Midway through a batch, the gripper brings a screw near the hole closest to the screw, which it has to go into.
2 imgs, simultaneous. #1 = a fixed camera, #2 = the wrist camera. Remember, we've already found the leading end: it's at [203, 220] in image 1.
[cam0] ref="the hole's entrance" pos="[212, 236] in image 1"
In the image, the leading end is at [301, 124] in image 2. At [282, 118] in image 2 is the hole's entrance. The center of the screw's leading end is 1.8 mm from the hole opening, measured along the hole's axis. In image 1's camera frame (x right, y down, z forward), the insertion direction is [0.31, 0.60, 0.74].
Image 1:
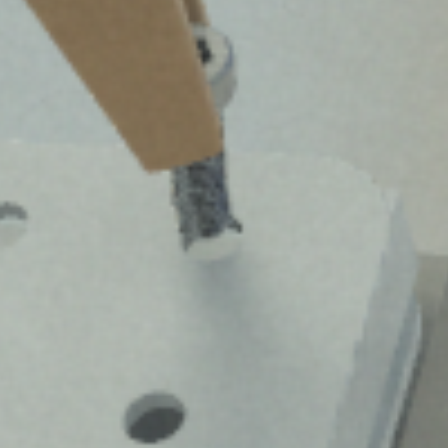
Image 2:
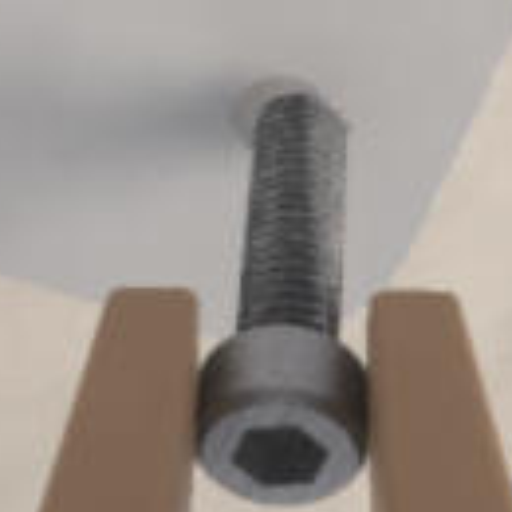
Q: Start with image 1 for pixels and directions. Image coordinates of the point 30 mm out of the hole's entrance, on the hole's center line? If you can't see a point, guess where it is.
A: [163, 92]
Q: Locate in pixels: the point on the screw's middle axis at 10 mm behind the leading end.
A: [198, 172]
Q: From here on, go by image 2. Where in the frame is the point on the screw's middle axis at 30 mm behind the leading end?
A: [282, 412]
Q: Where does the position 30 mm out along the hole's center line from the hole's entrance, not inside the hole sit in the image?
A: [270, 355]
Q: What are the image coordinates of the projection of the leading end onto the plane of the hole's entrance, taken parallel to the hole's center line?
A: [302, 111]
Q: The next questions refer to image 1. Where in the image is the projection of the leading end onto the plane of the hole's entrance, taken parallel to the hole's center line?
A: [206, 228]
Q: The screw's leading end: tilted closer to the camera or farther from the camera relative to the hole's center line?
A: farther
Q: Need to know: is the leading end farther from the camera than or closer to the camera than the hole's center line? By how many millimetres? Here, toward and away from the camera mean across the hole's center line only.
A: farther, 2 mm
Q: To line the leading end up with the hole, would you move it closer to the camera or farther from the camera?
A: closer
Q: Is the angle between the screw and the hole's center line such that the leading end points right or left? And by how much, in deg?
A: left, 8.2 deg
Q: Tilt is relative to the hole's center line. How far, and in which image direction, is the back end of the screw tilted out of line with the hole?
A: 8.2° to the right
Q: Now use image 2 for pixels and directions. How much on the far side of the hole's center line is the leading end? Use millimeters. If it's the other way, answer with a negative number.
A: -1
